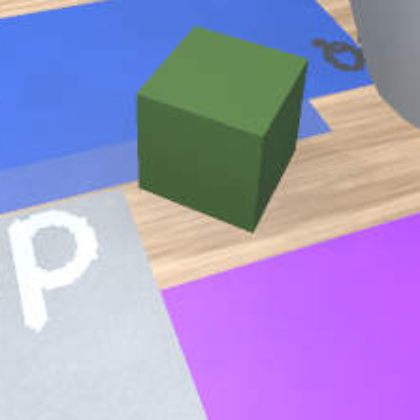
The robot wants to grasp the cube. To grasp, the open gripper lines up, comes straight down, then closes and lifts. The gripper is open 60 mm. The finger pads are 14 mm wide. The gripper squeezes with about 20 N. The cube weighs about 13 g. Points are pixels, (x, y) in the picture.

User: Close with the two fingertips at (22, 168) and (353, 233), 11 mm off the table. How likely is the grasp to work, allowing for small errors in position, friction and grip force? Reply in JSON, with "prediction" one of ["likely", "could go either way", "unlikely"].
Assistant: {"prediction": "unlikely"}
